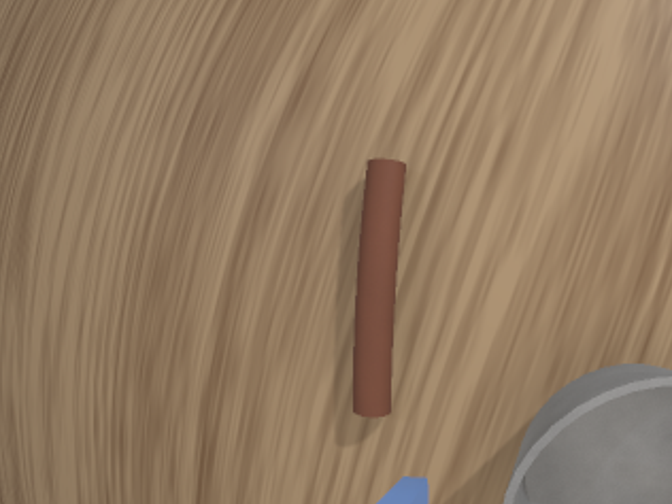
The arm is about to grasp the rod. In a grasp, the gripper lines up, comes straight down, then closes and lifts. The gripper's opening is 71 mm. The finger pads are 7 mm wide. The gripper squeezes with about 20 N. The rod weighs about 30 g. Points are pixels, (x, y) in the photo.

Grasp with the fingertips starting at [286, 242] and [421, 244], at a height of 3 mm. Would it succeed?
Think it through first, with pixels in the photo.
Way in: clear.
The fingers overlap it by 16 mm from their tips.
Width at the pads: 19 mm
Once gripped, the pads press on it about 5° from head-on.
Weight: about 30 g
Center of mass: [376, 289], 21 mm horizontally from the middle of where it's gripped
The pads can hold that.
Answer: Yes
